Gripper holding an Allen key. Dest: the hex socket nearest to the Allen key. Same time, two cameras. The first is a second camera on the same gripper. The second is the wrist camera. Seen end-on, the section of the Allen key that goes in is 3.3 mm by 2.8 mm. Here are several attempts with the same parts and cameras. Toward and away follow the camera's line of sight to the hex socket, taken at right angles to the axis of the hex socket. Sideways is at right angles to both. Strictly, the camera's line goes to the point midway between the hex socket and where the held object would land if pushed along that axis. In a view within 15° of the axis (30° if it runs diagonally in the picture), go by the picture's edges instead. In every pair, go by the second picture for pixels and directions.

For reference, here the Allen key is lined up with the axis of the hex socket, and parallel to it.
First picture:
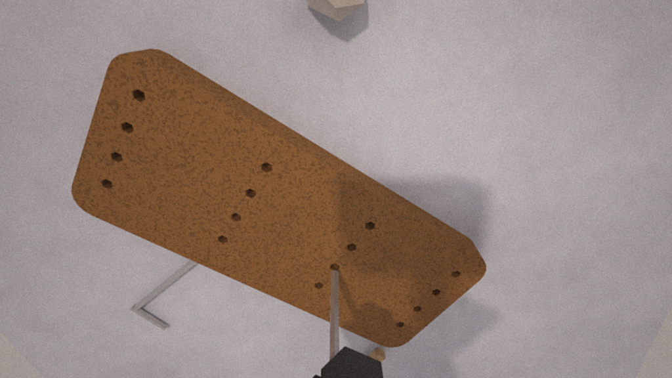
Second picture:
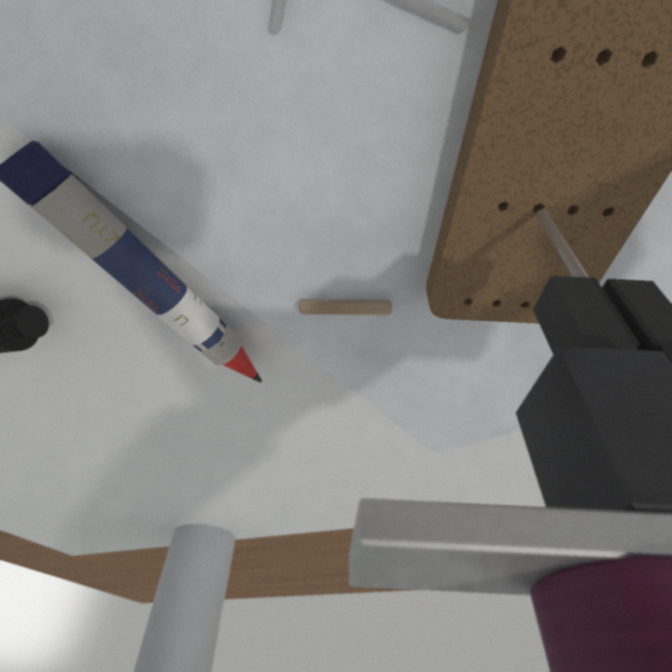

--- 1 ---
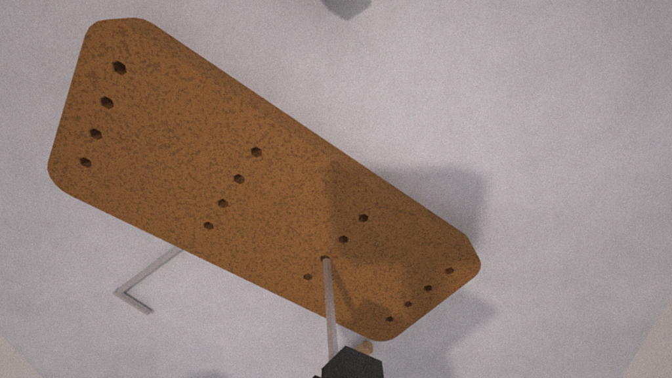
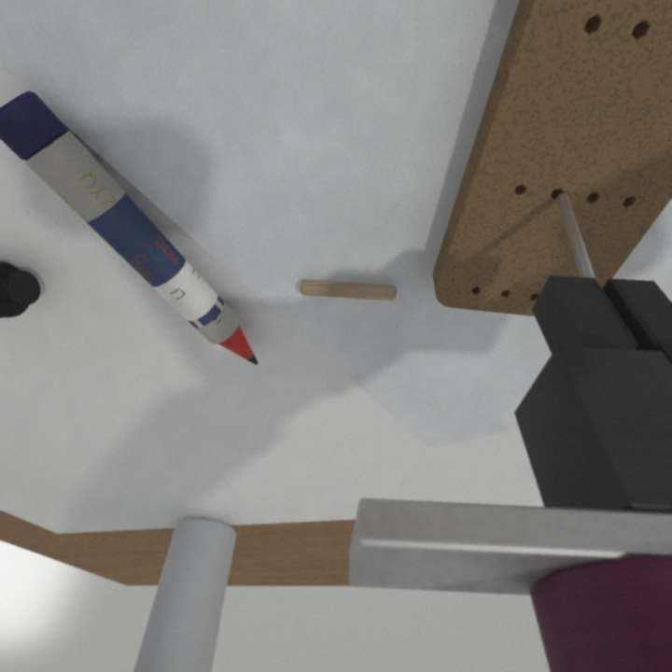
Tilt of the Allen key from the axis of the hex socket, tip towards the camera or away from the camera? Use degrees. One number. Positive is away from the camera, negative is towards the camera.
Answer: -3

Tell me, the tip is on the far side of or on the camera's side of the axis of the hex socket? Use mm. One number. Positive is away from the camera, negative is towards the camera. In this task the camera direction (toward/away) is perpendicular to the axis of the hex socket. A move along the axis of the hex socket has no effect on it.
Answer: +0.9
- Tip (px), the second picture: [562, 196]
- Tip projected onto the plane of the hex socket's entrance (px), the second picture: [560, 194]
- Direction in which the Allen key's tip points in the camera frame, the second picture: [0.13, -0.81, 0.57]
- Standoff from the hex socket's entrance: 1.6 mm

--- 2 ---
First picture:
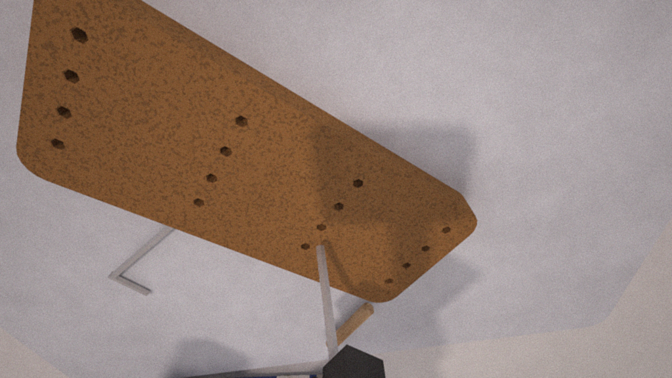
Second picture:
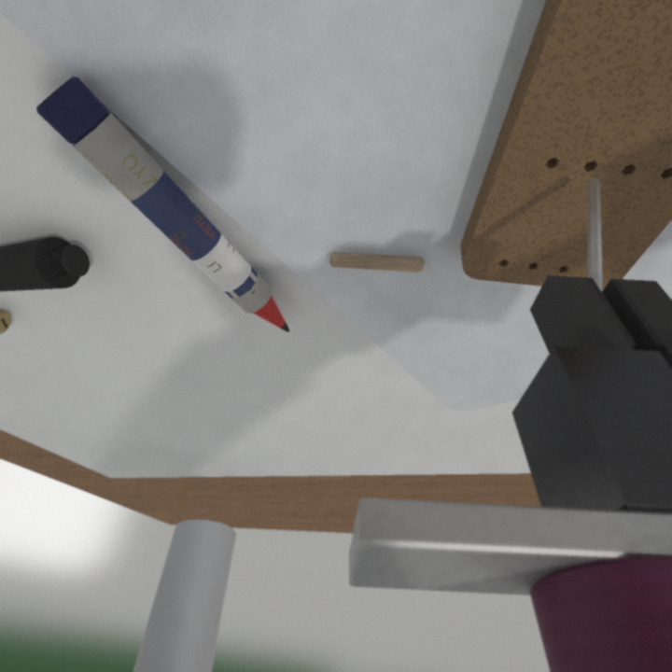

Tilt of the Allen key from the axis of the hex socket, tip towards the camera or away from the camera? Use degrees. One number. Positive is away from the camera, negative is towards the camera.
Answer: -3

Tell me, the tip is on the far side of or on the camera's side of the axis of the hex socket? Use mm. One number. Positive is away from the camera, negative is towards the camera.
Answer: -0.9
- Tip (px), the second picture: [593, 181]
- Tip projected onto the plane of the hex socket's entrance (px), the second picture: [586, 166]
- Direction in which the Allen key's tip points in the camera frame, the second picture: [0.26, -0.87, 0.42]
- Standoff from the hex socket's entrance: 8.7 mm

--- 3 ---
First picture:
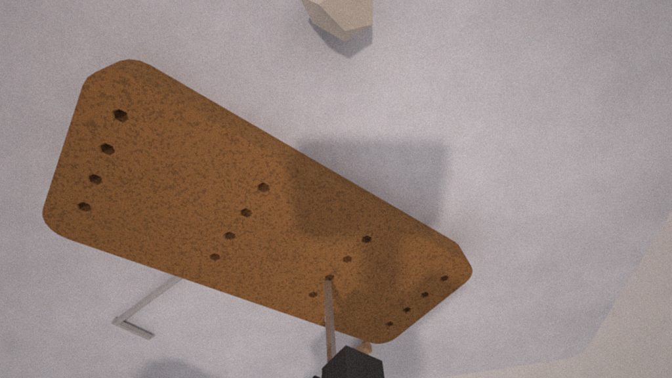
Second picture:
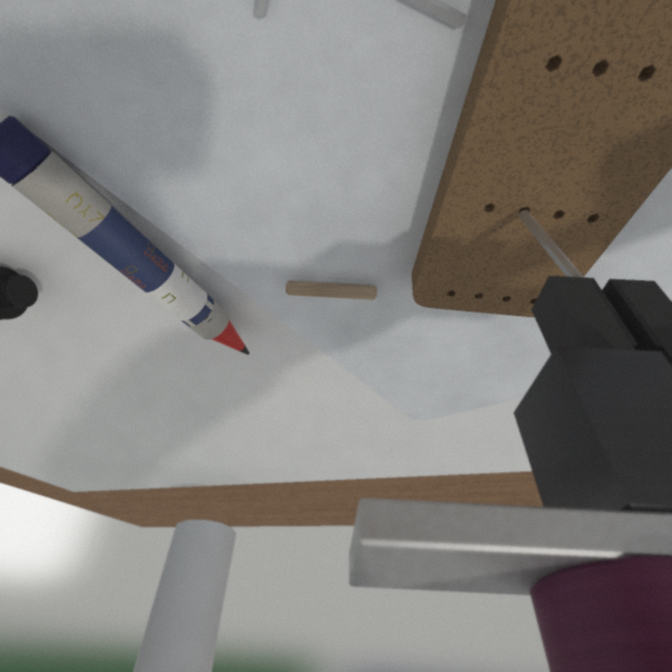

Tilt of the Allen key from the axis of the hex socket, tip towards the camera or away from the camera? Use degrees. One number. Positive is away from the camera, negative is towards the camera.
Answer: +2

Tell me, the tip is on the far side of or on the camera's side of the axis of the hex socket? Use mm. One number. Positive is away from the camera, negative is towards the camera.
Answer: -1.1
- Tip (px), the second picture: [523, 213]
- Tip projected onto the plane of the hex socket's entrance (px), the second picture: [522, 210]
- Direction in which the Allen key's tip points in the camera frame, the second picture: [-0.09, -0.72, 0.69]
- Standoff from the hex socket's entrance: 2.0 mm

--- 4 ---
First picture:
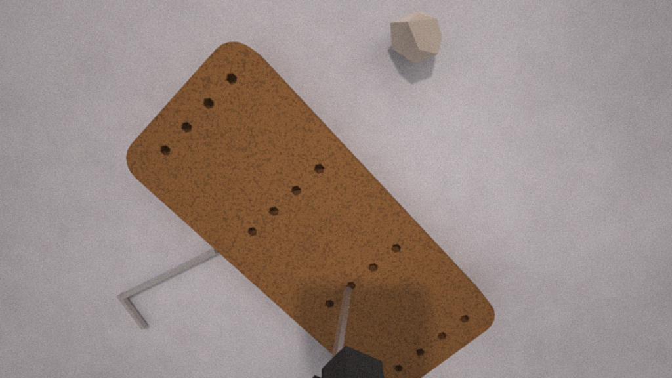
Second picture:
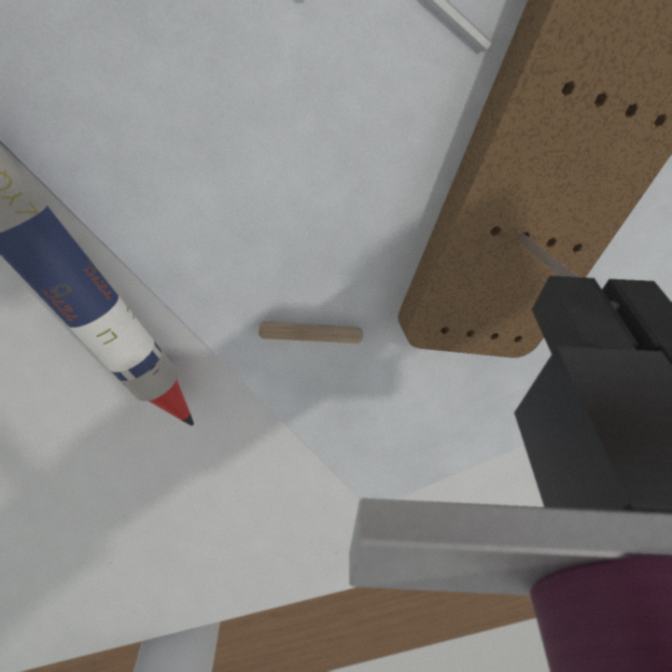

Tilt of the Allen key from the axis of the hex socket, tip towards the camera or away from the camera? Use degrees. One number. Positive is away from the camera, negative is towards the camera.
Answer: +8

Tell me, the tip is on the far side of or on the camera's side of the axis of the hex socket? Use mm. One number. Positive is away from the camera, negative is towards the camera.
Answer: -1.6
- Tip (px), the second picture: [520, 237]
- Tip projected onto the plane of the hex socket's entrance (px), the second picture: [520, 236]
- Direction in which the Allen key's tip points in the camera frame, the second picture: [-0.05, -0.56, 0.83]
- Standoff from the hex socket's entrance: 0.3 mm
